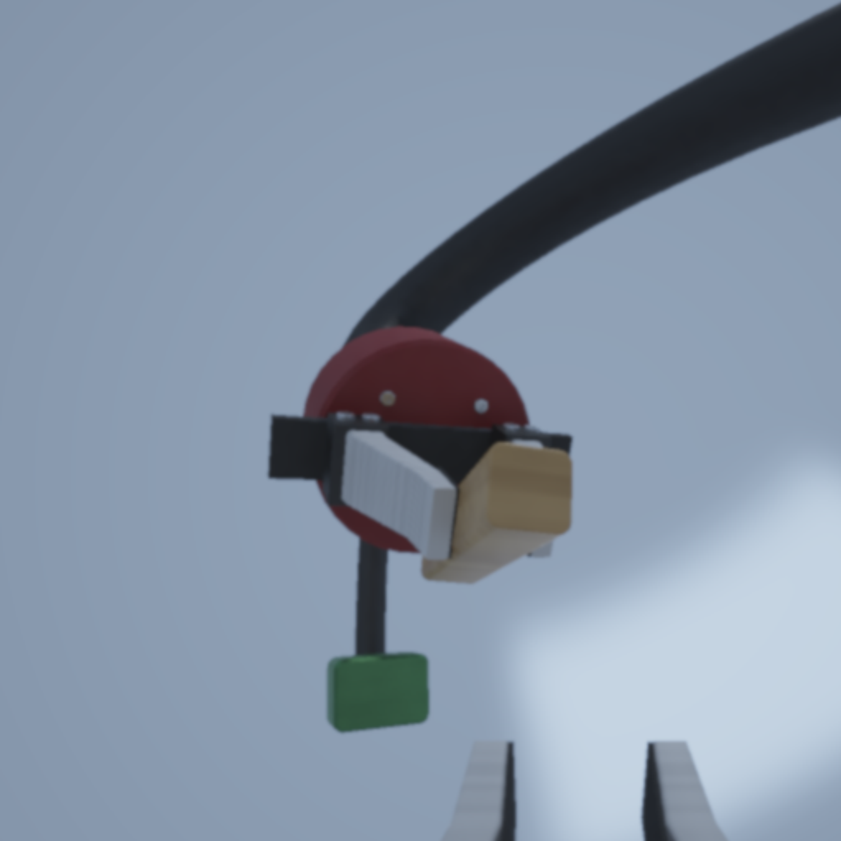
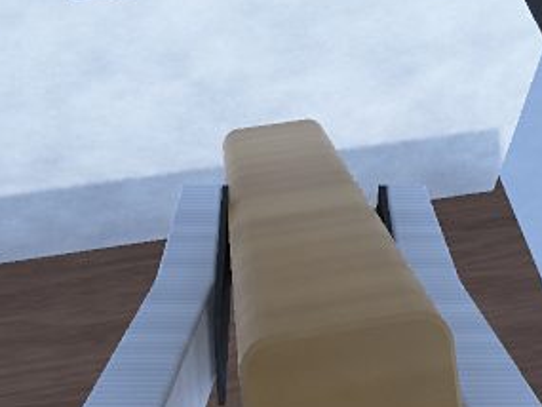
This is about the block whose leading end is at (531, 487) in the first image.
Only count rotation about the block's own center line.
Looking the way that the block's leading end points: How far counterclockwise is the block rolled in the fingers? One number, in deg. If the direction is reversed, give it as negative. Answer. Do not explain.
7
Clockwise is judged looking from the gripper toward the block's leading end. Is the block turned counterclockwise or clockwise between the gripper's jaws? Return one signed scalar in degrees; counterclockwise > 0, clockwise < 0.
7
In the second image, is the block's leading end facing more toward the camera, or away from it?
away
